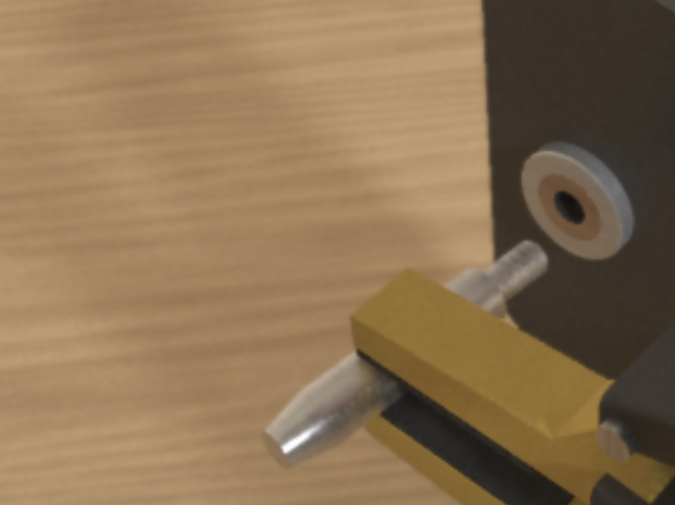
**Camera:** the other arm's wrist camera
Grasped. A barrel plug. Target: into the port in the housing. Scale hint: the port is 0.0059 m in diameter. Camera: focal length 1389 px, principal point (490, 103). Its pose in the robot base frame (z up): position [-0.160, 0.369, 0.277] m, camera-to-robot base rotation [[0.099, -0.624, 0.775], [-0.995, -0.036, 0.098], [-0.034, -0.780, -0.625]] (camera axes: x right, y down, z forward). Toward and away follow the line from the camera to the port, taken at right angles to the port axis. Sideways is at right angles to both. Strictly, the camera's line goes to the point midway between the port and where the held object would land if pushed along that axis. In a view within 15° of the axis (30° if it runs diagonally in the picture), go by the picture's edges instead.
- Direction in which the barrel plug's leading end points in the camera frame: [0.71, -0.46, 0.53]
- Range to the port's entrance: 20.7 cm

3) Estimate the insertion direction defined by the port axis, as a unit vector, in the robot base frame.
[0.82, -0.57, 0.00]
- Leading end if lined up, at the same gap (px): (538, 234)

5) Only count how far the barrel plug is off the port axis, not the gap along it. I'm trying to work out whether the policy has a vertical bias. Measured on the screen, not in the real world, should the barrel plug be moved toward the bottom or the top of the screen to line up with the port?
Top

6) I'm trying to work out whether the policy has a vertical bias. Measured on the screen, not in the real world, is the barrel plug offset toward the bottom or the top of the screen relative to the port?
Bottom

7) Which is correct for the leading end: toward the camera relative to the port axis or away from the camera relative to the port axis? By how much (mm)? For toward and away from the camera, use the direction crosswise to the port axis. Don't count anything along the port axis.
Away, 3.4 mm
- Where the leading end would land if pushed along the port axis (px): (568, 226)

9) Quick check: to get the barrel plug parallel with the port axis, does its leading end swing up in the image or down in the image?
Up

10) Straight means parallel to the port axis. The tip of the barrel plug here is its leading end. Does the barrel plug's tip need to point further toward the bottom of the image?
No
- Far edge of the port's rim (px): (560, 215)

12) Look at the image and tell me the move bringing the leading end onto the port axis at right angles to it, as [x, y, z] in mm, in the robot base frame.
[-0.1, -0.1, 4.0]
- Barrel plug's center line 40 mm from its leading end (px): (328, 411)

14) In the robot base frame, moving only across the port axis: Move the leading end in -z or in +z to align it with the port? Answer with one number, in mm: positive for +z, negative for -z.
4.0
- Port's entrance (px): (569, 207)
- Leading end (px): (537, 253)
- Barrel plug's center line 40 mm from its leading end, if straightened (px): (344, 423)

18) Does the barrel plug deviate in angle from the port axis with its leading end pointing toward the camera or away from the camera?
Toward
